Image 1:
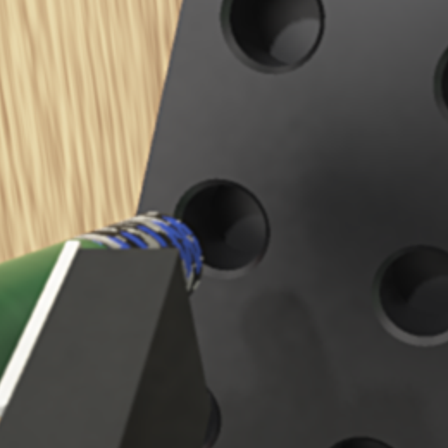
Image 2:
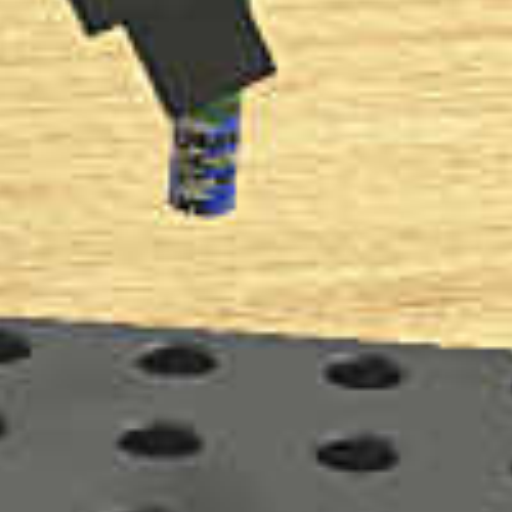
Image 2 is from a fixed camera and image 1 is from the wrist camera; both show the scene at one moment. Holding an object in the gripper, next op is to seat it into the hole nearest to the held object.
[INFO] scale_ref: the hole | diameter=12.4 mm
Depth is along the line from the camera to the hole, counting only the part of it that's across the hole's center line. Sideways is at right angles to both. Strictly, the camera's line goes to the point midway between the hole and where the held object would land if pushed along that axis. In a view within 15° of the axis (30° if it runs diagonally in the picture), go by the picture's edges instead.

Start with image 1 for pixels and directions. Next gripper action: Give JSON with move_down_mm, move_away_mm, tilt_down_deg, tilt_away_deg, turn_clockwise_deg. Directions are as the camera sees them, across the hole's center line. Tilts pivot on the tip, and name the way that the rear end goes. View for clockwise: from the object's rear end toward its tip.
{"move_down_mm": 0.5, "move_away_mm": 3.7, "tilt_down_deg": 2, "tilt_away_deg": 1, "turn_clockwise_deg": 0}
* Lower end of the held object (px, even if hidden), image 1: x=157, y=260
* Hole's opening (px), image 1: x=220, y=229
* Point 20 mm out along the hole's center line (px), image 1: x=160, y=263
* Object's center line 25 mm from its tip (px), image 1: x=27, y=322
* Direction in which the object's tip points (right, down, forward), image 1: [0.16, -0.18, 0.97]
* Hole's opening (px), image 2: x=176, y=358
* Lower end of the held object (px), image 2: x=200, y=205
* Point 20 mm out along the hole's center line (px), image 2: x=181, y=241
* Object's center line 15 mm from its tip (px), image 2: x=207, y=114
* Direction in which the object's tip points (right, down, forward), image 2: [-0.06, 0.93, 0.37]
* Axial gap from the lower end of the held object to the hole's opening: 27.1 mm
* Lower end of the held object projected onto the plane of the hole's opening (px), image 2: x=194, y=365
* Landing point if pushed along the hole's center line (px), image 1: x=240, y=214
